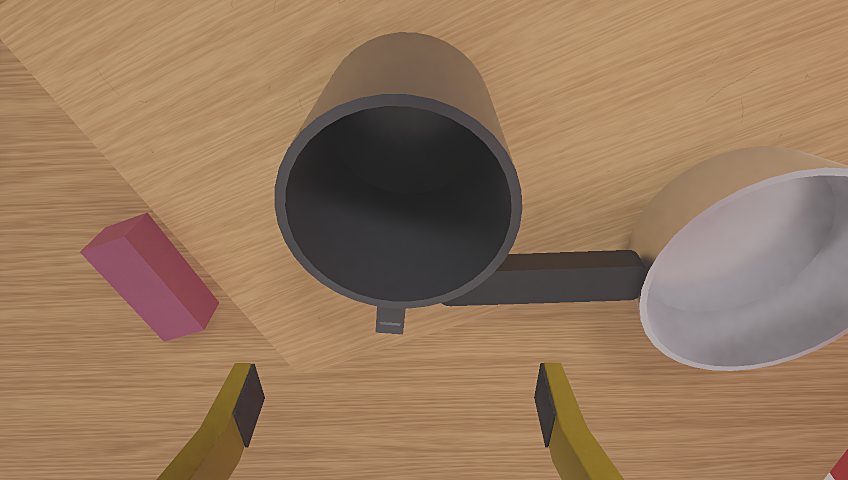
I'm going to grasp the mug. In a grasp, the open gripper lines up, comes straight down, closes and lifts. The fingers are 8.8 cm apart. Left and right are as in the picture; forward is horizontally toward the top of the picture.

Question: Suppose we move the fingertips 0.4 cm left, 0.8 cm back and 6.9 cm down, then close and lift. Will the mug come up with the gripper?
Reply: Yes.

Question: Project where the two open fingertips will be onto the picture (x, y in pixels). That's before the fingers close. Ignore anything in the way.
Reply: (300, 269) and (497, 268)
